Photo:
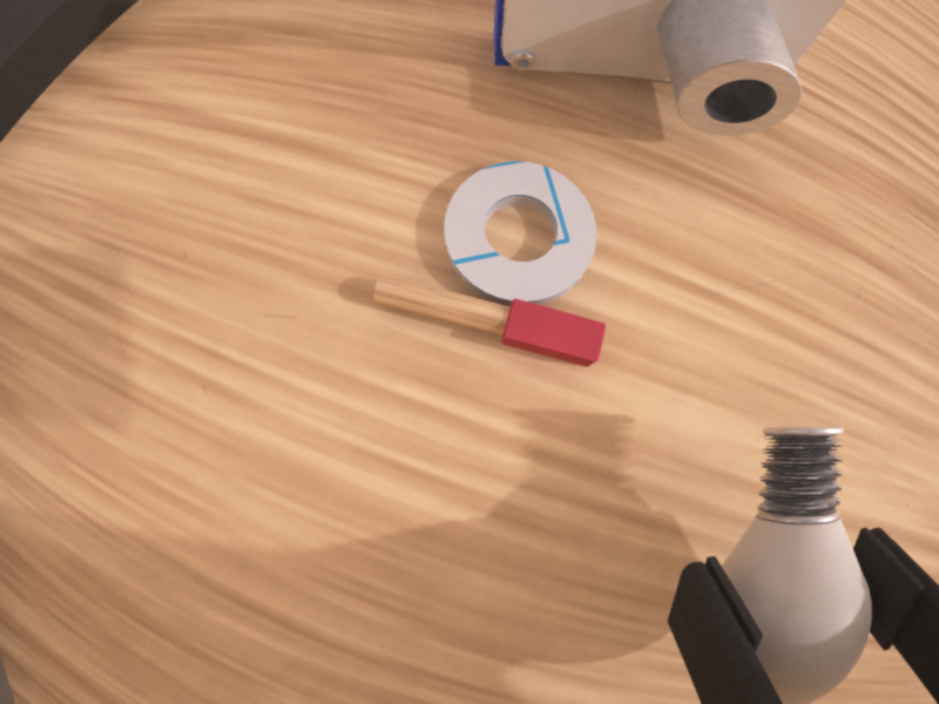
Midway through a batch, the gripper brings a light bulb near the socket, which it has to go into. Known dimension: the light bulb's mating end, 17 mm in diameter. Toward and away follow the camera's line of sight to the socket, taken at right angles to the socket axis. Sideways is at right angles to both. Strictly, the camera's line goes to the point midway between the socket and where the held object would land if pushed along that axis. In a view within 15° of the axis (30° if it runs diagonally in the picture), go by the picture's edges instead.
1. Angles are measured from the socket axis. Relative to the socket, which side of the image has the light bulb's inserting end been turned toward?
Right

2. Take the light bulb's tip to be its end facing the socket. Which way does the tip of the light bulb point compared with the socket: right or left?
Right

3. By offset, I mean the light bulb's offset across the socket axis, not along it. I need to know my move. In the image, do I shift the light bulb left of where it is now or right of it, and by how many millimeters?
Left of it, 1.9 mm

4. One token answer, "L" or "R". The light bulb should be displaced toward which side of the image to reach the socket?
L

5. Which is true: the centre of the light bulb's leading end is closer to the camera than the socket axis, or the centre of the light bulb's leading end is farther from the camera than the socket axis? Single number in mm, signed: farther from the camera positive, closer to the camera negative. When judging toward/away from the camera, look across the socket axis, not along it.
-2.2

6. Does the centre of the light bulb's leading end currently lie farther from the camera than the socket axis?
No

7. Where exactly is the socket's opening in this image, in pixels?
(740, 102)

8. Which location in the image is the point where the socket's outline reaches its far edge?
(746, 121)

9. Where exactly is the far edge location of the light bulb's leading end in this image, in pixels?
(802, 426)

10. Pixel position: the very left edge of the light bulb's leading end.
(764, 427)

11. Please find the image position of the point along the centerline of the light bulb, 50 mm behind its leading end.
(772, 673)

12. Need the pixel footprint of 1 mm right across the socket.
4.1

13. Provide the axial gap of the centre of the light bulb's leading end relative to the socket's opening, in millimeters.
72.0 mm

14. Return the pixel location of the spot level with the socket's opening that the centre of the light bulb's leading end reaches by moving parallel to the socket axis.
(746, 95)

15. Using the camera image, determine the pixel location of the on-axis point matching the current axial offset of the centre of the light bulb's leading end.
(793, 427)
